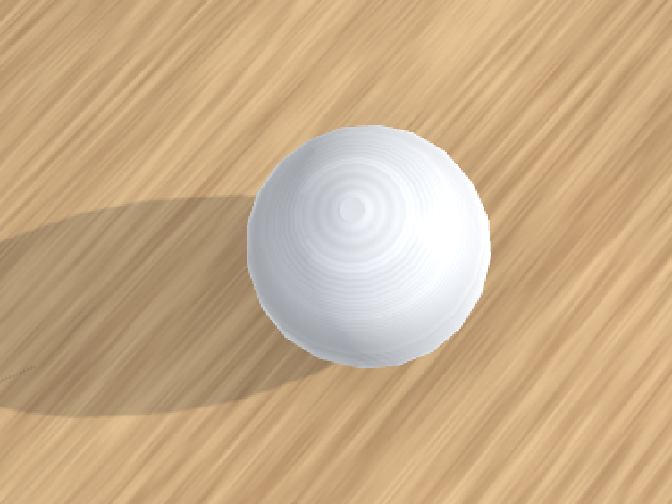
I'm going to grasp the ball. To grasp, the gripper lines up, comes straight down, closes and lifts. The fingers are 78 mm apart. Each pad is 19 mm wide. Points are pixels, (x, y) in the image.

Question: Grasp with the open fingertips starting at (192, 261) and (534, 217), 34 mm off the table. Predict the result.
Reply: It's held firmly, and lifts cleanly.
